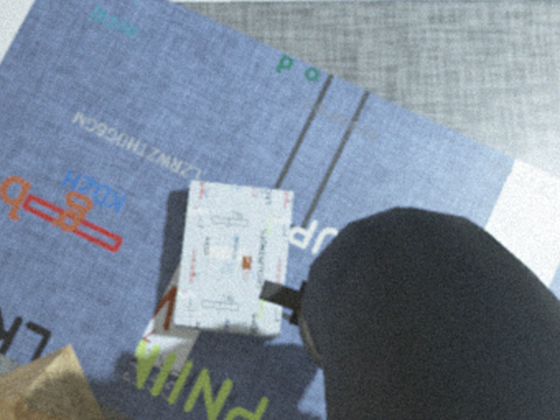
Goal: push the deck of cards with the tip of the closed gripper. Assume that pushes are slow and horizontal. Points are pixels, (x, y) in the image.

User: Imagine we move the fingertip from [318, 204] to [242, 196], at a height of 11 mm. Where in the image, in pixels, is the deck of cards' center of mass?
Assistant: [234, 259]

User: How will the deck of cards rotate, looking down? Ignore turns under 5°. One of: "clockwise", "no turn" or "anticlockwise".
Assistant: anticlockwise
